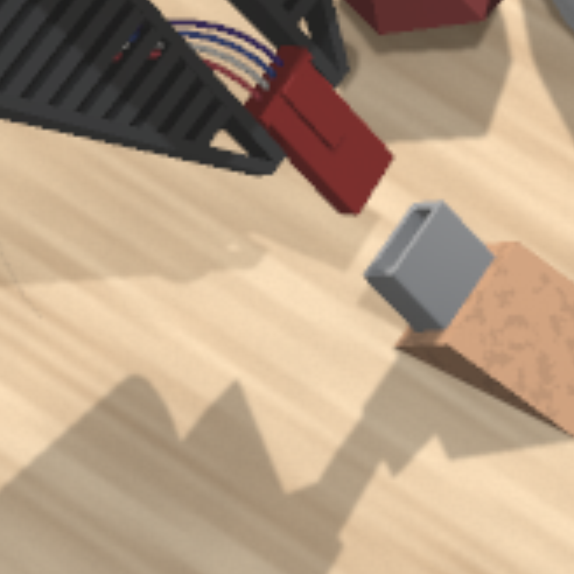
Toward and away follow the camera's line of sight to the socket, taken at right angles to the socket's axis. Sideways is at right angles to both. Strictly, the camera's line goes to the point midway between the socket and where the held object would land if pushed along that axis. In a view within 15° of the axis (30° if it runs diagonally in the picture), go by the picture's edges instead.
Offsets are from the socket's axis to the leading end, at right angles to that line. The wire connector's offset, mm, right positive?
1.5 mm

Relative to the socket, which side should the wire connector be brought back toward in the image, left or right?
Left

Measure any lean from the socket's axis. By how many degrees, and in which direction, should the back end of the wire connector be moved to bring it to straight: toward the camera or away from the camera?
12°, away from the camera
